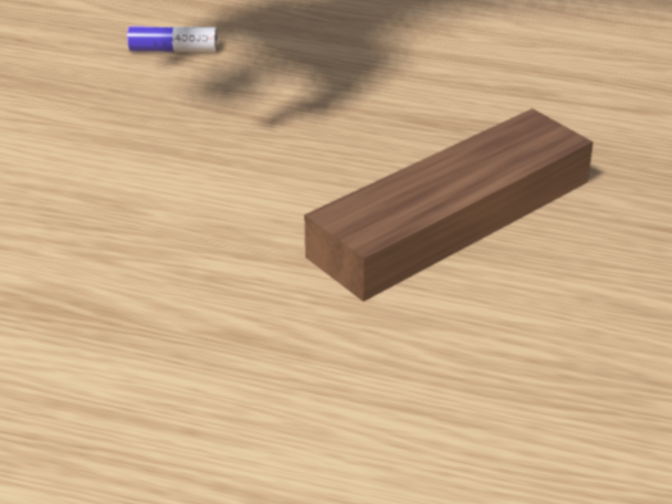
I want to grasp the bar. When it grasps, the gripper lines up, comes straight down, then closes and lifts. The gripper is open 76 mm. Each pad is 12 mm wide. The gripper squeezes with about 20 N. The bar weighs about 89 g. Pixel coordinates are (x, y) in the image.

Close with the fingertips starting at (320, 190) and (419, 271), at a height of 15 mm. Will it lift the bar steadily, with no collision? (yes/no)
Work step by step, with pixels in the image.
Way in: clear.
The fingers overlap it by 9 mm from their tips.
Width at the pads: 41 mm
Once gripped, the pads press on it head-on.
Weight: about 89 g
Center of mass: (454, 197), 52 mm horizontally from the middle of where it's gripped
The pads can hold that.
Answer: yes
